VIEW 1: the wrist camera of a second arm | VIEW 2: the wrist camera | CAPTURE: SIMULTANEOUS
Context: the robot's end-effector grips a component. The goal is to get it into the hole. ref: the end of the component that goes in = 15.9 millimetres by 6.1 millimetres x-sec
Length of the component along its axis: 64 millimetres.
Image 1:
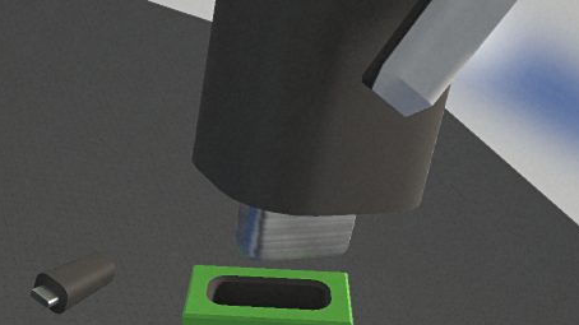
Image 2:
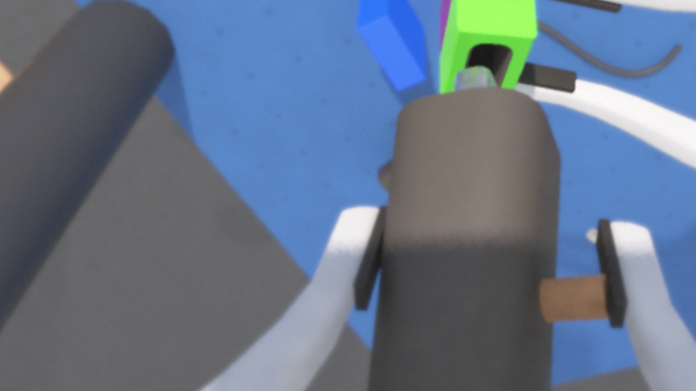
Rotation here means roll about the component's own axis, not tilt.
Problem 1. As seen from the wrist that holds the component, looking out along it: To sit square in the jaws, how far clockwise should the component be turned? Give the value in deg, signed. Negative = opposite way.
18
